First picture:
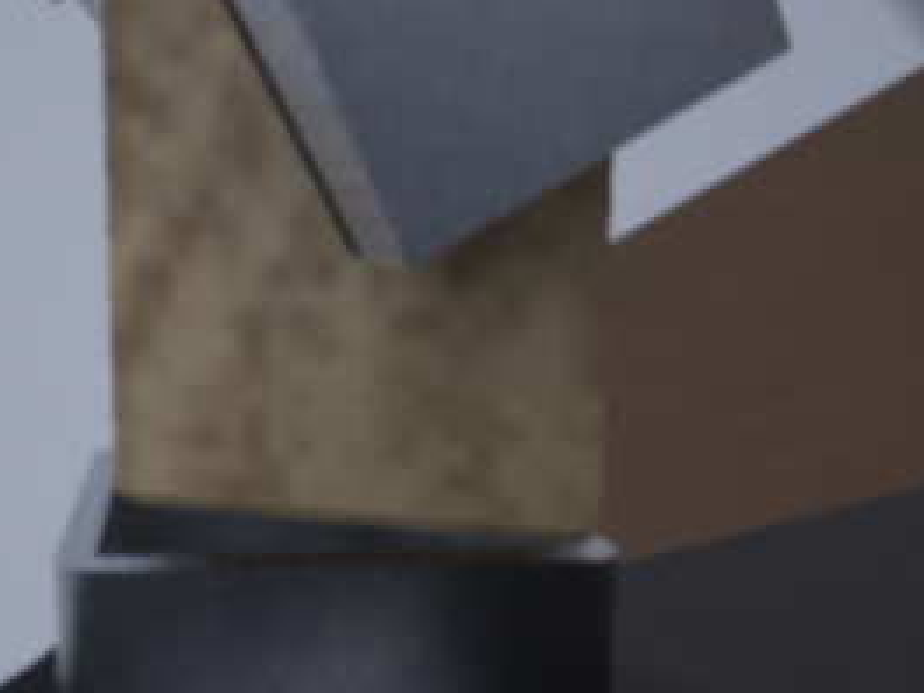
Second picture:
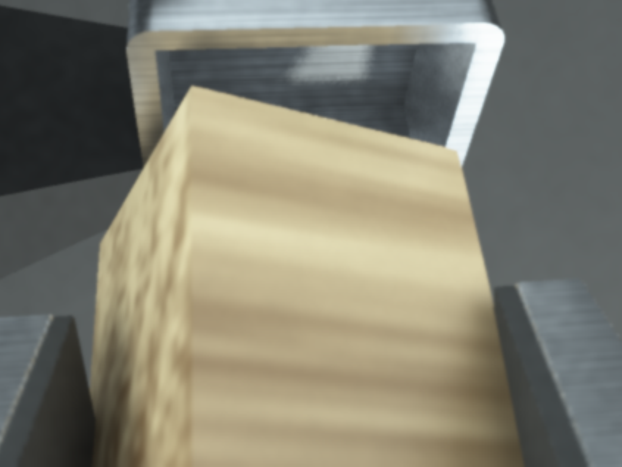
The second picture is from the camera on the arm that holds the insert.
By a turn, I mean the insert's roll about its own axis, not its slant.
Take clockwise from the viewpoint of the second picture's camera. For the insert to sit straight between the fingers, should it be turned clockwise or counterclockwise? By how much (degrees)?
counterclockwise, 29°

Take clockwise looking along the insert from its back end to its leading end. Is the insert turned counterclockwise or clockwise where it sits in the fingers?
clockwise
